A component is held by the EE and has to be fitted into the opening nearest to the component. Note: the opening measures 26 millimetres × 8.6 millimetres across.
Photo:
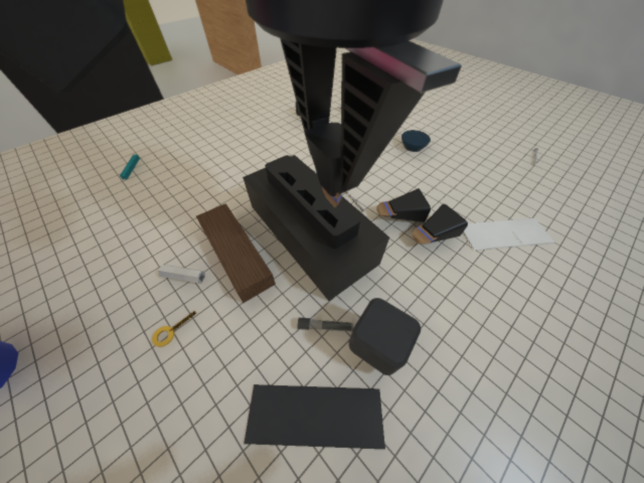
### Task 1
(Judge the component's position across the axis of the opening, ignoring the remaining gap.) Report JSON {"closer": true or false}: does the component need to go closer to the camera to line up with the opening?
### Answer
{"closer": false}
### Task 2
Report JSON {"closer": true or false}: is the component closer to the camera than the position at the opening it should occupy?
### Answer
{"closer": true}
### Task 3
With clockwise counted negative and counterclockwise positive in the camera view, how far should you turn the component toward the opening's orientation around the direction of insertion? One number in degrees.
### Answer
+7°
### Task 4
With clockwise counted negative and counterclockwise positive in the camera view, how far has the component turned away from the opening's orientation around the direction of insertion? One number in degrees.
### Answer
-7°
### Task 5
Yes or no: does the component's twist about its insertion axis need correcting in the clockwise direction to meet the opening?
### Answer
No
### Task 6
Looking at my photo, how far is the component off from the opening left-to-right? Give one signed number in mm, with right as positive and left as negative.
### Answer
+2.6 mm
